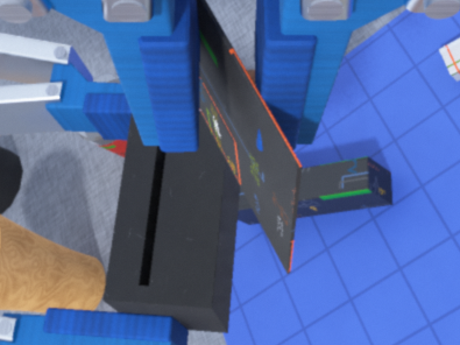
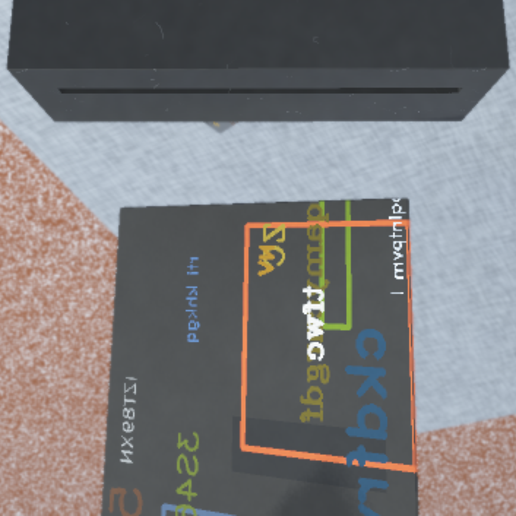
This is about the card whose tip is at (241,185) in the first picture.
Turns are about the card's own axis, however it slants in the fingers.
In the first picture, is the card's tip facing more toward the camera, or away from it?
Away
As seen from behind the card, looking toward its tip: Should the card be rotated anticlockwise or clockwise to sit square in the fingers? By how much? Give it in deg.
Clockwise, 26°
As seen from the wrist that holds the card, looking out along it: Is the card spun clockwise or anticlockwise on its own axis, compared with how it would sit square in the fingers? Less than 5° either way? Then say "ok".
Anticlockwise
